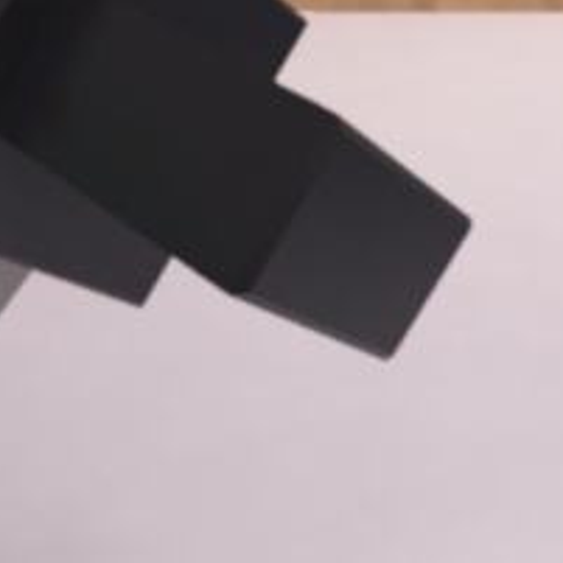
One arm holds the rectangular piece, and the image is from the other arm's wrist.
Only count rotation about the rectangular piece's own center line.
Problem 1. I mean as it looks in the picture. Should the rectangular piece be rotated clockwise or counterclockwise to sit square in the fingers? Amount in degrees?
10° counterclockwise

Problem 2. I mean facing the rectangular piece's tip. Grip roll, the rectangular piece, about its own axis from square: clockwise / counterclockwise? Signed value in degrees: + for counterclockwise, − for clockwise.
-10

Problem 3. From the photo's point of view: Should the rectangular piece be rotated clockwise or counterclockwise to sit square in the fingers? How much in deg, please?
10° counterclockwise

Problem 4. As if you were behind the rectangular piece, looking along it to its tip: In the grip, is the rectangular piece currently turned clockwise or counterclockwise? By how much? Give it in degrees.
10° counterclockwise
